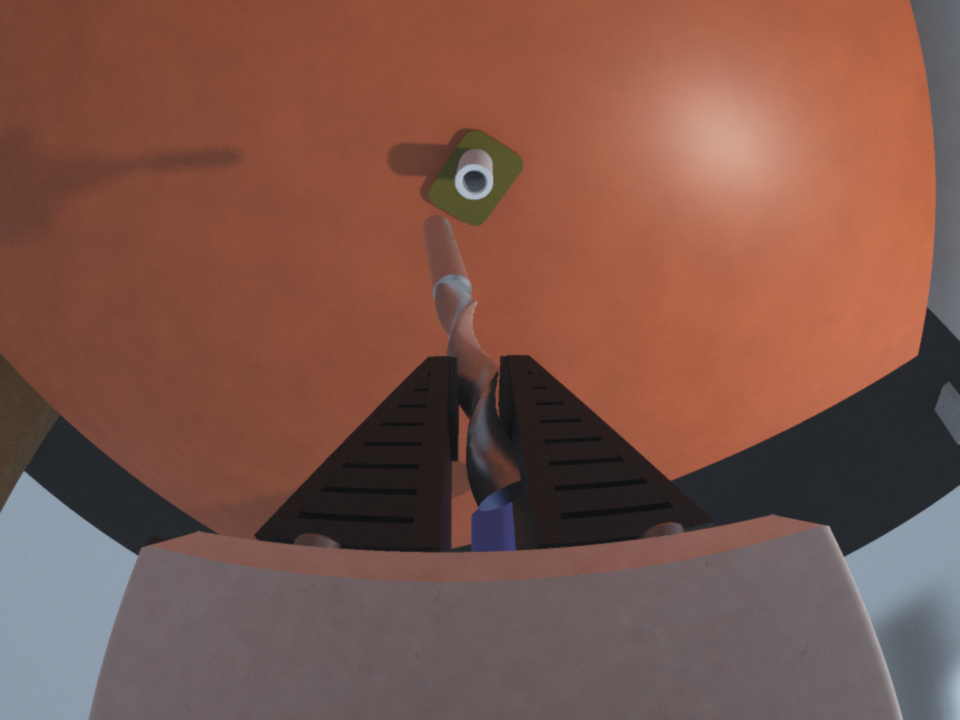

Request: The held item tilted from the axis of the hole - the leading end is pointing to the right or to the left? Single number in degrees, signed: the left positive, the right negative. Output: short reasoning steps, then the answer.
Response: Leading end at [435, 227]
50 mm back along its center line: [451, 287]
If it were straight, that would be at [417, 294]
The difference has a component of 32.0 px to the right
At about 3.49 px/mm, that's 32.0 / 3.49 = 9.2 mm
Its rear end leans asin(9.2 / 50) = 11° that way, so its leading end points to the left
Answer: 11

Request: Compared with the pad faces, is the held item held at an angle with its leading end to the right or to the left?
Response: left

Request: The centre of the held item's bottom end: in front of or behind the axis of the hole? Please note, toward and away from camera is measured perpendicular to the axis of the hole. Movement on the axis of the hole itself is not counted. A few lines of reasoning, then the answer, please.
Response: Leading end at [435, 227], hole at [473, 182]
Gap along the axis ≈ 87.9 mm
Pushed straight in, it lands at [452, 169]
Its miss has a component of 8.4 px toward the viewer
Scale that way ≈ 1.64 px/mm
Offset = 8.4 / 1.64 = 5.1 mm
Answer: in front

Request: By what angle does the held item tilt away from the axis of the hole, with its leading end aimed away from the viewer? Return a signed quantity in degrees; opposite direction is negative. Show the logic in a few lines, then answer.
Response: Leading end at [435, 227]
50 mm back along its center line: [451, 287]
If it were straight, that would be at [417, 294]
The difference has a component of 10.8 px toward the viewer
At about 2.97 px/mm, that's 10.8 / 2.97 = 3.6 mm
Its rear end leans asin(3.6 / 50) = 4° that way, so its leading end points away from the viewer
Answer: 4
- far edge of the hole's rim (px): [471, 193]
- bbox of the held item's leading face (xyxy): [424, 216, 447, 237]
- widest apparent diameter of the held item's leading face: 23 px
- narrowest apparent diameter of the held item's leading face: 21 px
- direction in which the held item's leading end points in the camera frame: [-0.18, -0.61, 0.77]
